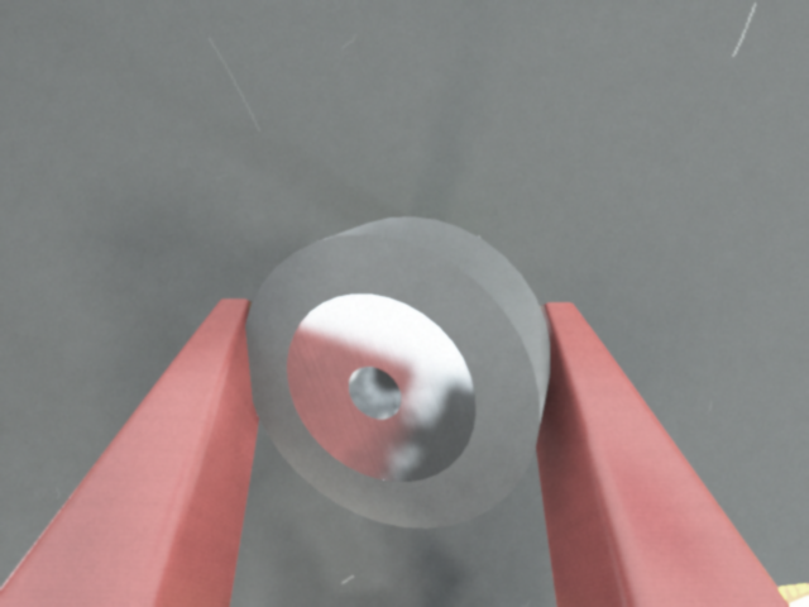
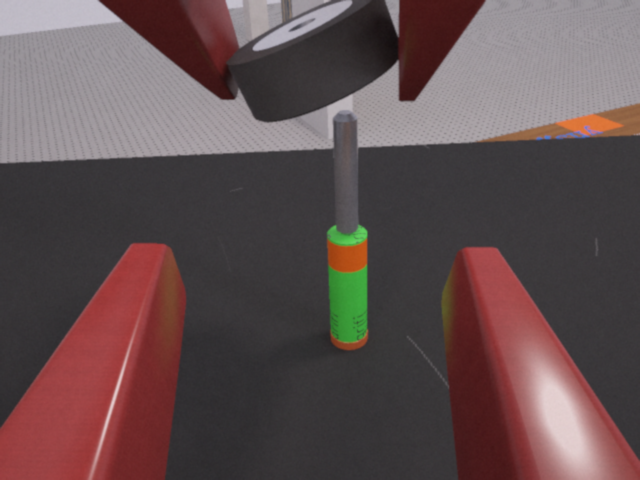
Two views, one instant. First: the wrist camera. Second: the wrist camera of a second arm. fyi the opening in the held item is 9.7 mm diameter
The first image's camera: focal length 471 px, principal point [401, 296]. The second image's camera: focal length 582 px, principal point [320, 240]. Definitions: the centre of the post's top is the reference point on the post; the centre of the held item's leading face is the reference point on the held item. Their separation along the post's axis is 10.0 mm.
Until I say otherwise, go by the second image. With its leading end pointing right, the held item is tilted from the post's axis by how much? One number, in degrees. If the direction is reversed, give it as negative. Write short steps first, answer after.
Leading end at [326, 83]
10 mm back along its center line: [314, 54]
If it were straight, that would be at [325, 52]
The difference has a component of 11.4 px left
At about 3.1 px/mm, that's 11.4 / 3.1 = 3.7 mm
Its back end leans asin(3.7 / 10) = 22° that way, so its leading end points right
Final answer: 22
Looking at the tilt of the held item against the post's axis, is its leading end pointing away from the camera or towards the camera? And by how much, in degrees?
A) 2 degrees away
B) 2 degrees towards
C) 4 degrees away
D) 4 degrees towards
B
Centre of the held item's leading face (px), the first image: [414, 347]
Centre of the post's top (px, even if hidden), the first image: [439, 329]
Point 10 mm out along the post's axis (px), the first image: [443, 346]
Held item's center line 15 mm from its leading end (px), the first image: [386, 380]
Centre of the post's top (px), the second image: [344, 112]
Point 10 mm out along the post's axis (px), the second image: [344, 82]
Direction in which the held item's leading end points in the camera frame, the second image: [0.40, 0.80, 0.45]
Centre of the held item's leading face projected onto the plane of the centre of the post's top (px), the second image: [327, 112]
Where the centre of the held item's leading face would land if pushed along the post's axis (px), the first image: [413, 329]
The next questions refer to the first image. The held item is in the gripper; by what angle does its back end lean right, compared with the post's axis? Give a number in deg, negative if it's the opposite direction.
-21
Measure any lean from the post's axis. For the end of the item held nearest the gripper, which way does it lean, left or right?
left
